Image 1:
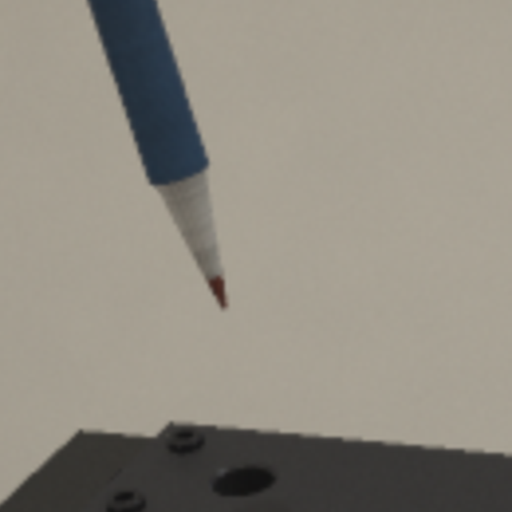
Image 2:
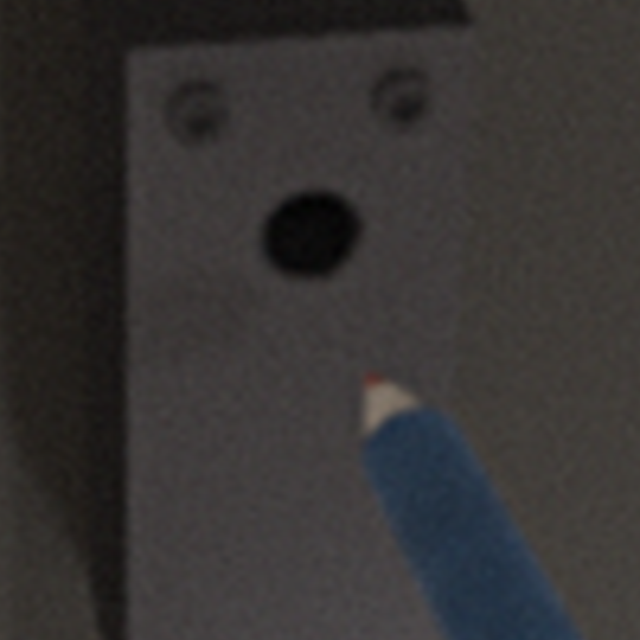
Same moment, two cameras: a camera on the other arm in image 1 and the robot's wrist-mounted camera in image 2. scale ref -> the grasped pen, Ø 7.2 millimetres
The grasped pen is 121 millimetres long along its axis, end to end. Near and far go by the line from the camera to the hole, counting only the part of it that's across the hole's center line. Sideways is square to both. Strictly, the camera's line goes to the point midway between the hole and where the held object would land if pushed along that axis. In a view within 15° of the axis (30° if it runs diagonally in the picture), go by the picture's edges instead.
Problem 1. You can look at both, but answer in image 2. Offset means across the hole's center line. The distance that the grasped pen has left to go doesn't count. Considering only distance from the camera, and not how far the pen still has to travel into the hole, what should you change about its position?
Move it closer to the camera
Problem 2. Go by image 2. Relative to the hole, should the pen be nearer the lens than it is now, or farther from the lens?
Nearer
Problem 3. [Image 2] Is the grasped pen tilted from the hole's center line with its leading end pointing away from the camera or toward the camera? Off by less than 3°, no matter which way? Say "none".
Away
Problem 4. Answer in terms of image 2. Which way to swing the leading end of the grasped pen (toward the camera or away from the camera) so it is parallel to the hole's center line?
Toward
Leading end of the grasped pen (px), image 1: (224, 308)
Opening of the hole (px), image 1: (243, 479)
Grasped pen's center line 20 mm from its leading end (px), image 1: (171, 148)
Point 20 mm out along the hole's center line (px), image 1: (219, 330)
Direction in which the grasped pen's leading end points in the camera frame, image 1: [0.27, 0.85, 0.45]
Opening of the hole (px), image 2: (311, 237)
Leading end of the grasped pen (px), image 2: (372, 378)
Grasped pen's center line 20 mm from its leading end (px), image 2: (422, 471)
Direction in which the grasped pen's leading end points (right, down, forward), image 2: [0.00, -0.41, 0.91]
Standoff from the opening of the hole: 22 mm
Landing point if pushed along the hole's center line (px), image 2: (323, 243)
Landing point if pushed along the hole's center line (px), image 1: (251, 475)
